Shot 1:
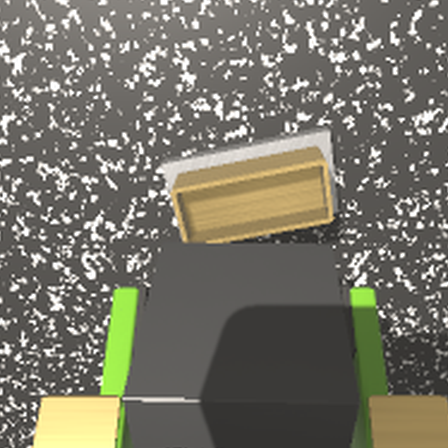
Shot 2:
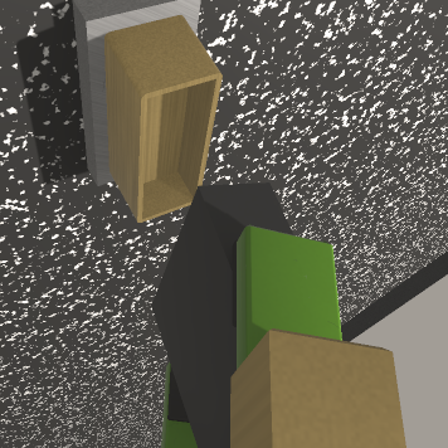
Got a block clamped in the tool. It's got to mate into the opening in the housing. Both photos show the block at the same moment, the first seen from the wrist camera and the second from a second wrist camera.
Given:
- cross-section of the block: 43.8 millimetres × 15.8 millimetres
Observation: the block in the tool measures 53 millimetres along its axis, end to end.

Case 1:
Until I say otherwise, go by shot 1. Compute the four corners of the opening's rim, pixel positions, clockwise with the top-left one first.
(175,193), (322,164), (328,218), (188,244)
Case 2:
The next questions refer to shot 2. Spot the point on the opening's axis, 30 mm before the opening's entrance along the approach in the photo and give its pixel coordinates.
(233,254)
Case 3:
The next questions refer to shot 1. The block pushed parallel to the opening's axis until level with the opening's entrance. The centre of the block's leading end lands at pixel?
(246,230)
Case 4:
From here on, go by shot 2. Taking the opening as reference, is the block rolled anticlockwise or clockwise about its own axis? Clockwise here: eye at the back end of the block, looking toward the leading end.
Clockwise
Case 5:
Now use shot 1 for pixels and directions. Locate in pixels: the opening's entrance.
(253,206)
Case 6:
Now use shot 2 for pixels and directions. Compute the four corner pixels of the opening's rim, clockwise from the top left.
(147,98), (216,78), (194,200), (142,219)
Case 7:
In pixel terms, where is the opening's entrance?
(174,157)
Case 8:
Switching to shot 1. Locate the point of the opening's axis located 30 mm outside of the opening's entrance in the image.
(254,243)
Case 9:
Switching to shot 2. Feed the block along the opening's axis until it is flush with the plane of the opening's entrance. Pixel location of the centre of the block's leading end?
(149,156)
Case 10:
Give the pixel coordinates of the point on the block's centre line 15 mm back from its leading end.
(225,306)
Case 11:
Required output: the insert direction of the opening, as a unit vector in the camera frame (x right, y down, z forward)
[-0.48, -0.84, 0.26]
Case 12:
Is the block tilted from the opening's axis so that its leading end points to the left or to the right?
Right
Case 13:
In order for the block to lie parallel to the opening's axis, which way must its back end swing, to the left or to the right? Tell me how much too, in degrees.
8 degrees right
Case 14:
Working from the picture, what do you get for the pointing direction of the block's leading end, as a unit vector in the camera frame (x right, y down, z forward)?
[-0.33, -0.87, 0.37]
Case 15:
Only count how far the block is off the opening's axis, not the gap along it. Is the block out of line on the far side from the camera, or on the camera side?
On the camera side, 6.1 mm.
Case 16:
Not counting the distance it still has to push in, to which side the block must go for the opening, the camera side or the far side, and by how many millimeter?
To the far side, 6.1 mm.
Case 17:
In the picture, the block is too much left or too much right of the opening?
Too much left
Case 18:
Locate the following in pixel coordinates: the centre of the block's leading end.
(203,249)
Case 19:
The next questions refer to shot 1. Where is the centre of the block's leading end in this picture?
(246,267)
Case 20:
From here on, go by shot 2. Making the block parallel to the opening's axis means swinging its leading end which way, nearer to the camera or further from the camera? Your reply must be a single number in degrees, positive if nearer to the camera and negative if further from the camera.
7
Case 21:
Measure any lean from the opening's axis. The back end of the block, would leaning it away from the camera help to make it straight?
Yes
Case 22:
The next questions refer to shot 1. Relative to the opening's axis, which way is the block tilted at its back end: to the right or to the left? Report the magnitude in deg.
2 degrees left
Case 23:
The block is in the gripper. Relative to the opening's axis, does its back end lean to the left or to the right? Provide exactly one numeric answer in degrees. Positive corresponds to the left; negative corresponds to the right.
2
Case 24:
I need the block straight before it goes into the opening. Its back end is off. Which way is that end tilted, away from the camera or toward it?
Away from the camera.
